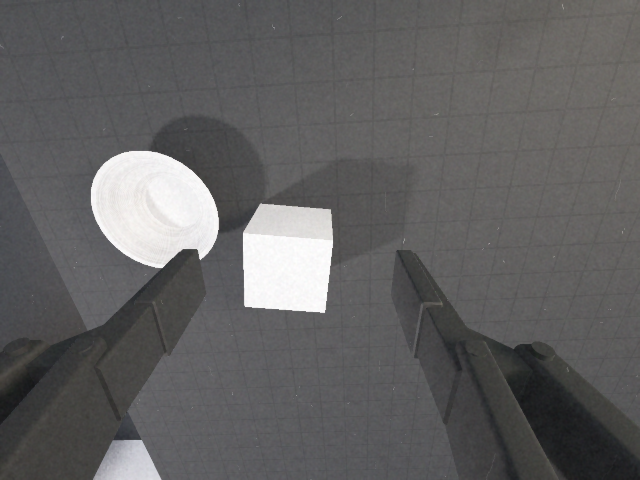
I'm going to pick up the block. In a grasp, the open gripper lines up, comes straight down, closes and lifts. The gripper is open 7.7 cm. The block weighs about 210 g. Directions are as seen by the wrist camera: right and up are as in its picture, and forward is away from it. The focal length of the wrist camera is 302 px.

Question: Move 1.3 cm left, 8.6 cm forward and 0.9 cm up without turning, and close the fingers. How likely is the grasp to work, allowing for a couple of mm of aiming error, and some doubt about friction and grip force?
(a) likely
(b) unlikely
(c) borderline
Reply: c
